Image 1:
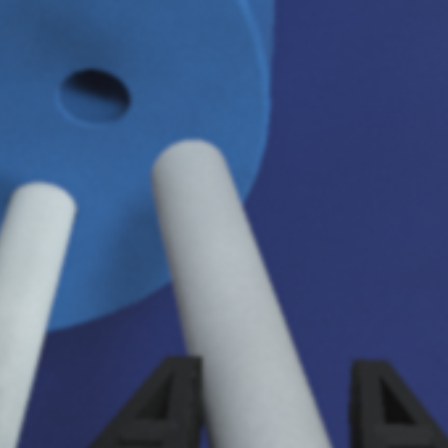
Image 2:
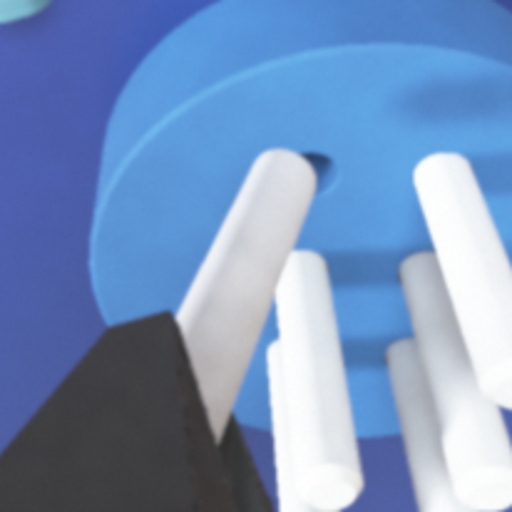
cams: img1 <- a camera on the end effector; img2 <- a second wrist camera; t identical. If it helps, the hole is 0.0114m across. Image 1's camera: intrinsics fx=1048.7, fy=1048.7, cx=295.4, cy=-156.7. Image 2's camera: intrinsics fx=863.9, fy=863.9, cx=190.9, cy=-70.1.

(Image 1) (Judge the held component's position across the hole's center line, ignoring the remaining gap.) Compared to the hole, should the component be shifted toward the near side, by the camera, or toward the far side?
Toward the far side, 3.6 mm.

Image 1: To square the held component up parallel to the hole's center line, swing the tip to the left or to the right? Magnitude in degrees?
10° right

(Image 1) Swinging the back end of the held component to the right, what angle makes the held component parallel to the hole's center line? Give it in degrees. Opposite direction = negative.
-10

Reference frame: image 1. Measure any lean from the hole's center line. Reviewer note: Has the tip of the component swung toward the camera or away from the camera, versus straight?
The tip has swung 19° away from the camera.

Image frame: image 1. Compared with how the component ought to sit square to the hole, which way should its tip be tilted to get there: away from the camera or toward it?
Toward it
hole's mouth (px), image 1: [93, 98]
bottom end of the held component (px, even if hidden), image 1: [187, 171]
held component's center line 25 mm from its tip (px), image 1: [215, 267]
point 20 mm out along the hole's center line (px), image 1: [68, 191]
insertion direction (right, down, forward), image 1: [0.01, -0.45, 0.89]
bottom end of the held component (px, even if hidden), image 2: [286, 172]
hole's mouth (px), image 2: [309, 175]
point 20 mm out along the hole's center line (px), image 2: [322, 254]
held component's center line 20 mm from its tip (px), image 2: [254, 245]
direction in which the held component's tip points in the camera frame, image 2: [0.35, -0.32, 0.88]
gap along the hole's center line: 15.9 mm
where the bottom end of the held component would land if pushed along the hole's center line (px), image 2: [279, 114]
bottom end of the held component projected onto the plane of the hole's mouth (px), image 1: [197, 99]

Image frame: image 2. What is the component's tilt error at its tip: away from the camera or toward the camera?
The tip is off by 10° away from the camera.
